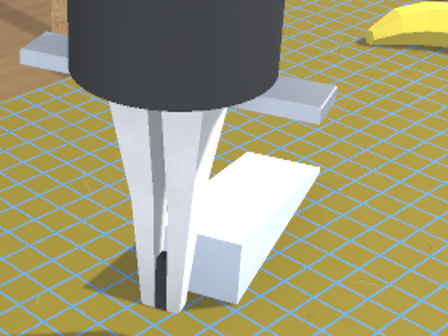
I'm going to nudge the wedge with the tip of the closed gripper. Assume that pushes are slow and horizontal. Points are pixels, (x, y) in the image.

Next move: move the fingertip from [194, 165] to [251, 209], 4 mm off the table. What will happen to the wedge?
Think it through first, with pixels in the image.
In the image, it goes mostly right.
The center of mass is at [231, 221]. Projected to the push's height, it's at [231, 231].
The push's line passes above the center of mass.
Pushing right, above the center of mass, turns it clockwise.
Answer: It slides, and turns clockwise by about 30° (seen from above).
